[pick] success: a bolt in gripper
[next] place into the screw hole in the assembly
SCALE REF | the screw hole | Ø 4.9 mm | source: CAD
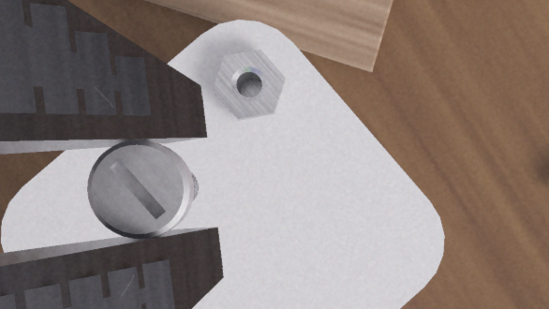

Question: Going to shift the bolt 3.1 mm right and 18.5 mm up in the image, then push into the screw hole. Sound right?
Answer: Yes. It's already straight, so go ahead.
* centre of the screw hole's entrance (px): (249, 84)
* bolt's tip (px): (179, 187)
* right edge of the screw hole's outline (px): (262, 84)
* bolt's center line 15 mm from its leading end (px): (156, 188)
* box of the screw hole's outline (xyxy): [236, 71, 262, 97]
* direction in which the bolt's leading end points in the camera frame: [-0.14, -0.06, 0.99]
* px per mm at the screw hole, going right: 5.3
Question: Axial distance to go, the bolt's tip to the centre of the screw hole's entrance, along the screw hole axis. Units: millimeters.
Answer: Can't tell exactly from nearly end-on: roughly 63 to 81 mm. A side view would help.
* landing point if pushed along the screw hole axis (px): (233, 181)
